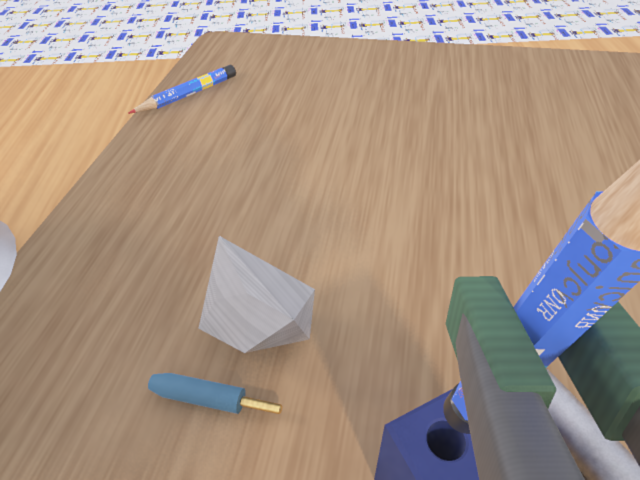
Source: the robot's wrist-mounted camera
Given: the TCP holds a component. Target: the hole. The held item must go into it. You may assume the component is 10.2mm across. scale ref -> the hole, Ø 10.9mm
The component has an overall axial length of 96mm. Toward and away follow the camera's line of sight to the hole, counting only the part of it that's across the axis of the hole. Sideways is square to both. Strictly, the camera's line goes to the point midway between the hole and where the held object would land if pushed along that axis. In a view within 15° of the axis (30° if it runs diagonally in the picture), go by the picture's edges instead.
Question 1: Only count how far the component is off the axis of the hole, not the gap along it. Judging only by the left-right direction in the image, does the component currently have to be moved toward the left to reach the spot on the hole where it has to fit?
Yes

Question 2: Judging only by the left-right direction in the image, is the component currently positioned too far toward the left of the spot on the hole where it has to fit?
No

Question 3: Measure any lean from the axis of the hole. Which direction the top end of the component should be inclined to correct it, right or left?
It should be inclined to the left.

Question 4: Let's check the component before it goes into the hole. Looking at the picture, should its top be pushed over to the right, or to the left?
Left

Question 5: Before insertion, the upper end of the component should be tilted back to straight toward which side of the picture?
Left

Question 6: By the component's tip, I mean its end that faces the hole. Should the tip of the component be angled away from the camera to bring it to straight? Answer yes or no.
no
